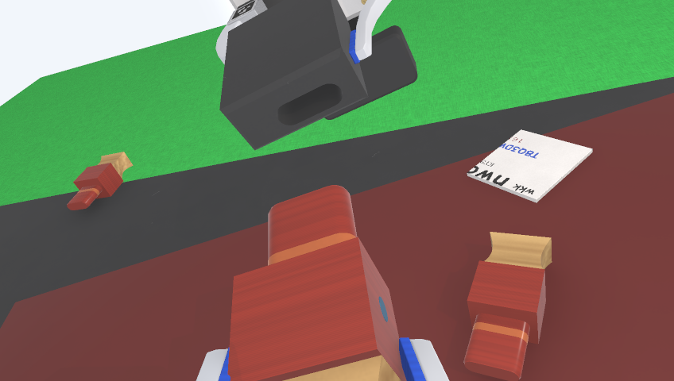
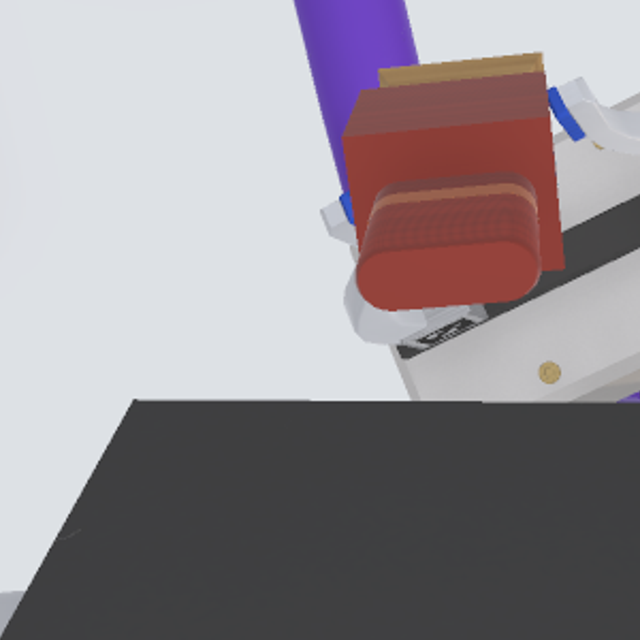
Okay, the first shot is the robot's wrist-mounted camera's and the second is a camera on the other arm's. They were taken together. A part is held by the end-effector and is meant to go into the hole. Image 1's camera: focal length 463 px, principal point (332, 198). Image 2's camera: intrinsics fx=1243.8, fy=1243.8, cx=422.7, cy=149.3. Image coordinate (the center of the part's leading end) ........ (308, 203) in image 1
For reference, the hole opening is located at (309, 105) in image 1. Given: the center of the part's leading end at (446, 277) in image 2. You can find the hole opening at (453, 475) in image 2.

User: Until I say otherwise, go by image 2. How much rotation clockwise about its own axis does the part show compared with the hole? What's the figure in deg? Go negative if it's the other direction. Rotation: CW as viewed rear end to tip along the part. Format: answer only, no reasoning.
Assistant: 5.3
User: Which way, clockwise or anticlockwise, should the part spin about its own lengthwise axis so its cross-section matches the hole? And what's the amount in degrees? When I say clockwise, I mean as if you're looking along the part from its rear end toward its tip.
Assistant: anticlockwise, 5.3°
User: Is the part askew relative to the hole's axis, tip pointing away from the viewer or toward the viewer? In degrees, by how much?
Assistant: toward, 0.3°
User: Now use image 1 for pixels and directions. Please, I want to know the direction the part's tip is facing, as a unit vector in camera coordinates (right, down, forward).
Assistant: [-0.09, -0.72, 0.69]
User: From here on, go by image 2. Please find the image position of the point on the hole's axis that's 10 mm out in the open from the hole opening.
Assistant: (458, 414)
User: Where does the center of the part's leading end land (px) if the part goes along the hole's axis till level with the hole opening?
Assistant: (422, 489)
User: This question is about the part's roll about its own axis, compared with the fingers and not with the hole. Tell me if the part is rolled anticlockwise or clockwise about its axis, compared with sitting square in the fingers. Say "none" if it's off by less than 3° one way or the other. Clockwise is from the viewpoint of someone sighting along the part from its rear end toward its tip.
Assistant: anticlockwise
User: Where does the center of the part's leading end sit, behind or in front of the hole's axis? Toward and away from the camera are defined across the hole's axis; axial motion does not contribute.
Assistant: behind
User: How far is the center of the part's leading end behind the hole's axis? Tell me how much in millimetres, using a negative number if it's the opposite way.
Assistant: 1.6
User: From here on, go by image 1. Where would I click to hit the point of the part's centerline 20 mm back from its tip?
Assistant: (313, 267)
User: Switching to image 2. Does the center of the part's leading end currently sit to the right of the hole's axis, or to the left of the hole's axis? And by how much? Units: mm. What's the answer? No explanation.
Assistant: left, 2.5 mm
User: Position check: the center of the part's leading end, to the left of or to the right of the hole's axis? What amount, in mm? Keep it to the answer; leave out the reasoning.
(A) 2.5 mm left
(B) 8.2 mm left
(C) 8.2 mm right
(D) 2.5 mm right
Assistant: A
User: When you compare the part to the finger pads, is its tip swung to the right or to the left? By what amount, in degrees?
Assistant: left, 2.2°
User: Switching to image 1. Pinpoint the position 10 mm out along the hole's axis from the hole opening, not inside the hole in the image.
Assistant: (311, 124)
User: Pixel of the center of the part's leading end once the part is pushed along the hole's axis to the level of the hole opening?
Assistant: (299, 105)
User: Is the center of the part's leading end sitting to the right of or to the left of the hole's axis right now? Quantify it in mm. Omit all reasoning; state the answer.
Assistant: left, 3.0 mm
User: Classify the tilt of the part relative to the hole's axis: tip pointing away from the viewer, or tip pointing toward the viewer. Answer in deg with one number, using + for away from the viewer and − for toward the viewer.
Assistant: 0.2
